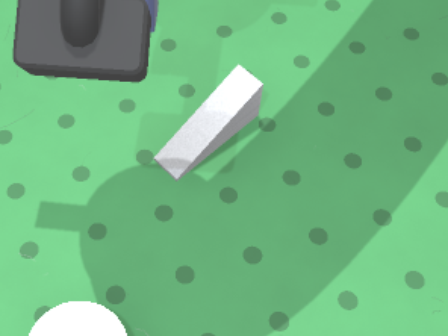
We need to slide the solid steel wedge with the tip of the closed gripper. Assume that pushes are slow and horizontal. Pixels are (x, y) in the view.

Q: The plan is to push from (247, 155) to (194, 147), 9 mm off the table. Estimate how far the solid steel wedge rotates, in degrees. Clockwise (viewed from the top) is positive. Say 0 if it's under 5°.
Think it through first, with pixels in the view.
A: In the view, it goes mostly left.
The center of mass is at (219, 117).
The push's line passes below the center of mass.
Pushing left, below the center of mass, turns it clockwise.
Answer: 29
